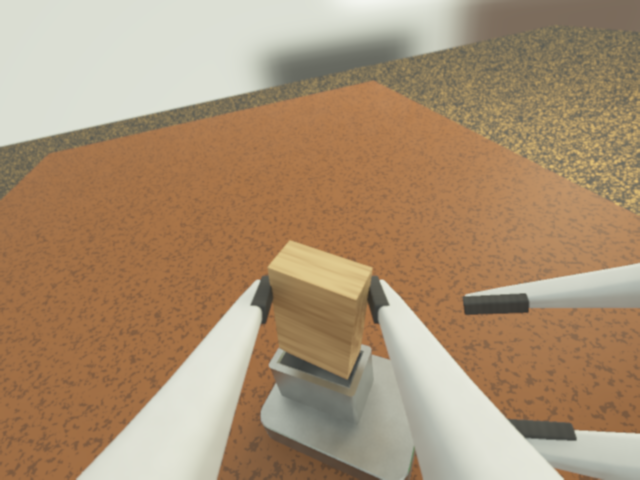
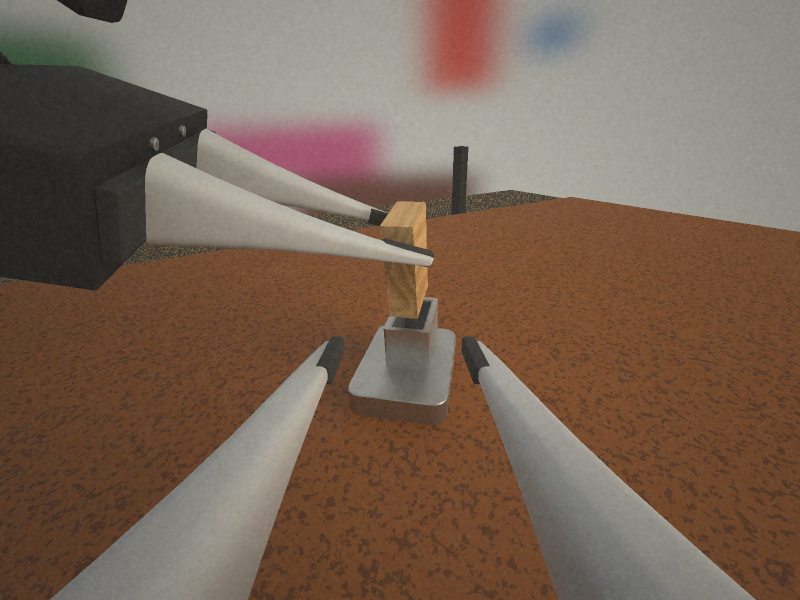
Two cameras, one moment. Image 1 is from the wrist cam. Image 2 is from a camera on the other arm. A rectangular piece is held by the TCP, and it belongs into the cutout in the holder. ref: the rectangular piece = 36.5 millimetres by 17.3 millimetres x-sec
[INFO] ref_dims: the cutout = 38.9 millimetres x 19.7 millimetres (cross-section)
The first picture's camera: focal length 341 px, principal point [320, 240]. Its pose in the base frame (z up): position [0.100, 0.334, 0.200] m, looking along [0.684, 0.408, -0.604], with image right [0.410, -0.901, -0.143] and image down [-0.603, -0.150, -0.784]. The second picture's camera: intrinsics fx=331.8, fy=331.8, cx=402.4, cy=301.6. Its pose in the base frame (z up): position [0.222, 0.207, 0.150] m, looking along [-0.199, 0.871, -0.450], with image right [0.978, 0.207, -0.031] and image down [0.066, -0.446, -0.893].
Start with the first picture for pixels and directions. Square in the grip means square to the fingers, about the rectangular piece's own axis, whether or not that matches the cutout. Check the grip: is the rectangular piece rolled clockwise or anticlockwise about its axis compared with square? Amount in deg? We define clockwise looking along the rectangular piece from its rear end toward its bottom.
clockwise, 26 deg
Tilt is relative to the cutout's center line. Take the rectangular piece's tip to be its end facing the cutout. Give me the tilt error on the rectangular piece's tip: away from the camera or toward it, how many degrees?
Away from the camera, 6°
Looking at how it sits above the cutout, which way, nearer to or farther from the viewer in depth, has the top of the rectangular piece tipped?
Toward the viewer
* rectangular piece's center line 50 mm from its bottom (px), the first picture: [320, 281]
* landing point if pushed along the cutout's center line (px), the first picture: [322, 360]
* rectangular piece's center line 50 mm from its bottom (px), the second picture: [405, 227]
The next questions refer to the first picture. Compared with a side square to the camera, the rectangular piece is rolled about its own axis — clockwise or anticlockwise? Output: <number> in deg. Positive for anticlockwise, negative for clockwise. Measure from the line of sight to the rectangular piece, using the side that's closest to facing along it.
-26
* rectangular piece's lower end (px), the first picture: [320, 348]
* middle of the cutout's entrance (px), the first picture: [319, 357]
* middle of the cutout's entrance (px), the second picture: [412, 312]
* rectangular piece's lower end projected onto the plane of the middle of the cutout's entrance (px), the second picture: [410, 313]
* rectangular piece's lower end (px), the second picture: [409, 300]
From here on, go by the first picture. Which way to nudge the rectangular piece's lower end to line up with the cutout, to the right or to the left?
left
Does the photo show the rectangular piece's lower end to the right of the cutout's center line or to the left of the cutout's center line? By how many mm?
right, 1.1 mm
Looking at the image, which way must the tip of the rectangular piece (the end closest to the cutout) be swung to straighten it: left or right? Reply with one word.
right
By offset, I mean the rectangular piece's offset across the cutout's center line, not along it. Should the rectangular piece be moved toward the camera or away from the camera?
away from the camera
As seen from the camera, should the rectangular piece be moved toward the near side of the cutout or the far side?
far
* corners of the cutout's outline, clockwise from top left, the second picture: [404, 298], [431, 300], [422, 328], [391, 326]
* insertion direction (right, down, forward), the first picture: [0.14, 0.78, 0.60]
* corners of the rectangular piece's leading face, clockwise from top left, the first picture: [296, 322], [360, 349], [347, 379], [279, 348]
